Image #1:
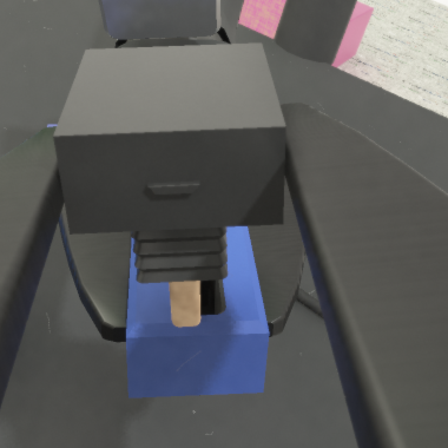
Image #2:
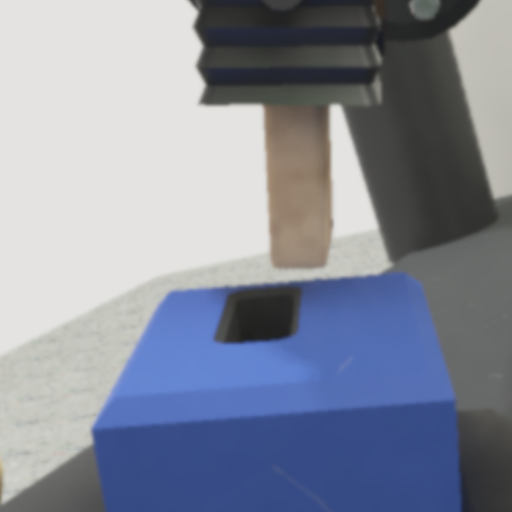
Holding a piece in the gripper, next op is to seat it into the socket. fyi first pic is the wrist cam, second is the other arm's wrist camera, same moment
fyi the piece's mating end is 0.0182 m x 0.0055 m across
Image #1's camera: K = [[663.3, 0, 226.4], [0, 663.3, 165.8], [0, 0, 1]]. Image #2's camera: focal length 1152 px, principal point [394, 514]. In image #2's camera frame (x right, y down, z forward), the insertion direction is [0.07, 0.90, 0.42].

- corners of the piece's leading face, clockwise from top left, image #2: [284, 233], [332, 233], [326, 268], [271, 269]
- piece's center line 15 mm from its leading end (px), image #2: [298, 93]
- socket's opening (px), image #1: [205, 282]
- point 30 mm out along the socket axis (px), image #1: [209, 160]
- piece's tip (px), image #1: [186, 295]
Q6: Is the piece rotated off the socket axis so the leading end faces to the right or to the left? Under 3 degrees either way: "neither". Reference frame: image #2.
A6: left
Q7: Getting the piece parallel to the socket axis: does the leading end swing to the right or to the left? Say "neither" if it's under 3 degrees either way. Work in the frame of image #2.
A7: right
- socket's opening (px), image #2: [260, 312]
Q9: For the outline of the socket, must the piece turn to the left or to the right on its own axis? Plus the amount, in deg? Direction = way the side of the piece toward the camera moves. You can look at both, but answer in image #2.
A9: 2 degrees right
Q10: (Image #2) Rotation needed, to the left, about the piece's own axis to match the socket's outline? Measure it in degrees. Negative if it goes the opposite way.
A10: -2
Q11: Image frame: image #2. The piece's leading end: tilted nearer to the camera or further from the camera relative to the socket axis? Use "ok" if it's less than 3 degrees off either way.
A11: ok
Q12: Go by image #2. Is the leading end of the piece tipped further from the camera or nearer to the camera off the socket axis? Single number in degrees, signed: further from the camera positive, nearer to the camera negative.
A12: 0
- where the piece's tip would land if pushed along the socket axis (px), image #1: [186, 310]
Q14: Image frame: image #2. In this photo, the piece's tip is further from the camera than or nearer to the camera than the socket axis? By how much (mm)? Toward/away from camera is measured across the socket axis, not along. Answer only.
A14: 8.4 mm further
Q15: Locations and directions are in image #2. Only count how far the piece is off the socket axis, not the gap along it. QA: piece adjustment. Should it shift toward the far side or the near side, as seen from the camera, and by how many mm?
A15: Near side, 8.4 mm
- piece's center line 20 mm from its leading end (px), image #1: [181, 213]
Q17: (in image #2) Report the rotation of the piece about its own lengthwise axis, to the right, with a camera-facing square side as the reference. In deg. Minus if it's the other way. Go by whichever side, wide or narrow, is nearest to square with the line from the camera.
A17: -4
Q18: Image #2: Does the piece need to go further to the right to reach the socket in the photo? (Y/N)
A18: N
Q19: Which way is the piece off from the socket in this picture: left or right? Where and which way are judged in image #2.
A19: right
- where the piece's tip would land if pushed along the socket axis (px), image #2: [307, 287]
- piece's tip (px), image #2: [303, 250]
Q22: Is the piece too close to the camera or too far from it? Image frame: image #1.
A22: Too close
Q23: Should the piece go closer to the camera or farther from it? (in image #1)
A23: Farther
